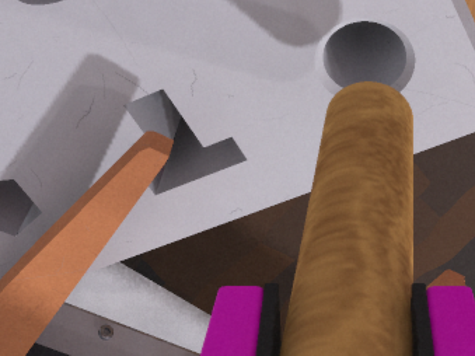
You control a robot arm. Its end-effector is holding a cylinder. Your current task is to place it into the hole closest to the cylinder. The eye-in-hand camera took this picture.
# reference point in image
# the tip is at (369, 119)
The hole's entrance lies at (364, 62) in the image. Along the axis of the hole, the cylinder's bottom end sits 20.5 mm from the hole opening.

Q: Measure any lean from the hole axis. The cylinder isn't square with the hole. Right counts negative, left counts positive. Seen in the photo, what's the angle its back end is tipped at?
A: 4°

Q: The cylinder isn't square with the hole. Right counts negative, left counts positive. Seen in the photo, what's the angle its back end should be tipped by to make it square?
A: -4°

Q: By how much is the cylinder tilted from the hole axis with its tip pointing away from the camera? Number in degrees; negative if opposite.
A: +3

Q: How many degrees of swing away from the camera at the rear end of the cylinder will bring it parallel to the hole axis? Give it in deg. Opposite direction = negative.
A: +3

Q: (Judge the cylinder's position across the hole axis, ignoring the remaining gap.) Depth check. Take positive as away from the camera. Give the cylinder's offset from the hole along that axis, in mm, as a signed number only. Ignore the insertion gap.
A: +2.5

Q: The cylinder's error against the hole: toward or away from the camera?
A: Away

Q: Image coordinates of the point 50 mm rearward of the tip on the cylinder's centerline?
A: (353, 284)

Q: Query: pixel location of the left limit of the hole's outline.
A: (322, 63)

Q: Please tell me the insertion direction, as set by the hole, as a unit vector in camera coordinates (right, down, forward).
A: [0.01, -0.47, 0.88]

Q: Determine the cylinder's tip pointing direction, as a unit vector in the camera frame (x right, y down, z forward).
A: [0.08, -0.42, 0.90]

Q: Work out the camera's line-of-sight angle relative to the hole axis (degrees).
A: 31°

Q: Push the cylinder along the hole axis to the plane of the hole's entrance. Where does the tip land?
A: (368, 70)

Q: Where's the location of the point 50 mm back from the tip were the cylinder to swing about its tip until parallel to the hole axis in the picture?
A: (373, 296)
